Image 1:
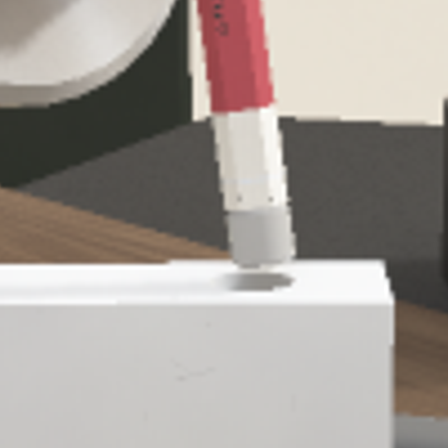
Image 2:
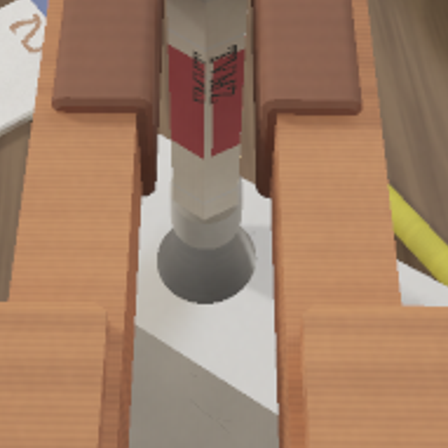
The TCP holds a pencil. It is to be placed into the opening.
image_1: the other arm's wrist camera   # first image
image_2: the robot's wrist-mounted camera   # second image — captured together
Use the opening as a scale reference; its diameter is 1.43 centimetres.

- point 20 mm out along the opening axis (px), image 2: [199, 167]
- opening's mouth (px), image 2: [206, 257]

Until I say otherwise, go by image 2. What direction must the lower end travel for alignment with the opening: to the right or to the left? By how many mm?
left, 0.4 mm

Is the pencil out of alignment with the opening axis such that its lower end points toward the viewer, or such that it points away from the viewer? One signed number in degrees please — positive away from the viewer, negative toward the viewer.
9

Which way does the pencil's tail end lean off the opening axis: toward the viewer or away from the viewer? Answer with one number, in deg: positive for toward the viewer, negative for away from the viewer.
9
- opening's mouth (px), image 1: [251, 281]
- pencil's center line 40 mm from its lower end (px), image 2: [207, 57]
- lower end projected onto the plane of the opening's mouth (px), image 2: [207, 233]
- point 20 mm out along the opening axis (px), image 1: [250, 161]

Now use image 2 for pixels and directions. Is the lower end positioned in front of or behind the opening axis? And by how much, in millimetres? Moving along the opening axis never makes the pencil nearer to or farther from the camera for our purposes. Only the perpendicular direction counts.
behind, 3.9 mm

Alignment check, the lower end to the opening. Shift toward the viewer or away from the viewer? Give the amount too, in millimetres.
toward, 3.9 mm

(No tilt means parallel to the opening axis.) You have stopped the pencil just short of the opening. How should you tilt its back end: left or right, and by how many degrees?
Left, 2°
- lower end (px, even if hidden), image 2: [206, 218]
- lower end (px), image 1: [264, 263]
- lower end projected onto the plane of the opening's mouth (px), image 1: [264, 285]

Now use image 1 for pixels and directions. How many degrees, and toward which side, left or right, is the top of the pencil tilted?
7 degrees, left

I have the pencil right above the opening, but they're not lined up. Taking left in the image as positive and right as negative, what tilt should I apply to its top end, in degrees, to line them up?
-7°

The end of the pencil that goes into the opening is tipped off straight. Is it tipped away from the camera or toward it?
toward

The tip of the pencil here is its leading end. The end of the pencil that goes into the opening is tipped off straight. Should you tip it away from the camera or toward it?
away
